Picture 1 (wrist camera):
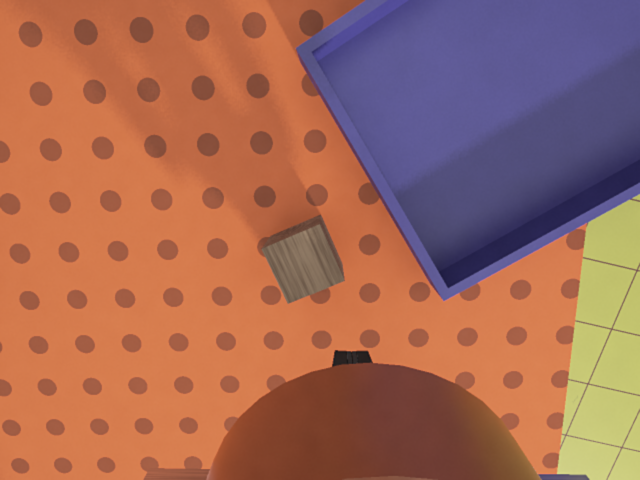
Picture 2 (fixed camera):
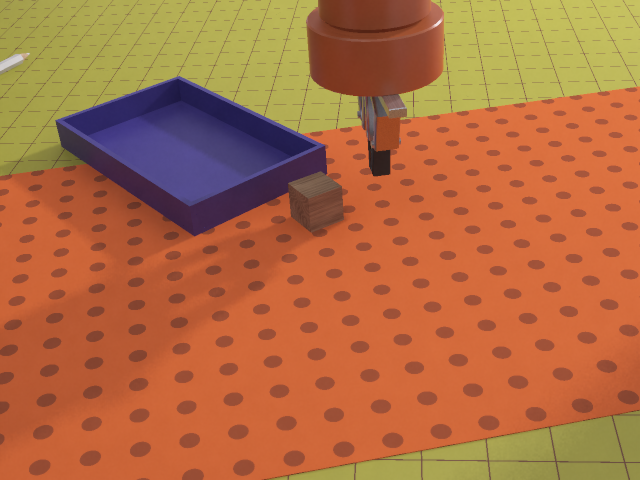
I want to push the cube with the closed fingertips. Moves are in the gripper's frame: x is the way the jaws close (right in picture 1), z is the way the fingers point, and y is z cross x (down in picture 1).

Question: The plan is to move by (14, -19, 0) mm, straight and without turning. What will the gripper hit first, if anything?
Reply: Nothing

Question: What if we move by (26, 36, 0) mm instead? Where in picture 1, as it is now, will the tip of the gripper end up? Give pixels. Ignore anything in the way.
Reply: (408, 435)

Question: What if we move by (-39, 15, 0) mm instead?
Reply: (261, 392)

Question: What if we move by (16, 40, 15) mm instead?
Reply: (380, 421)

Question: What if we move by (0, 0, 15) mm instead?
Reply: (349, 345)
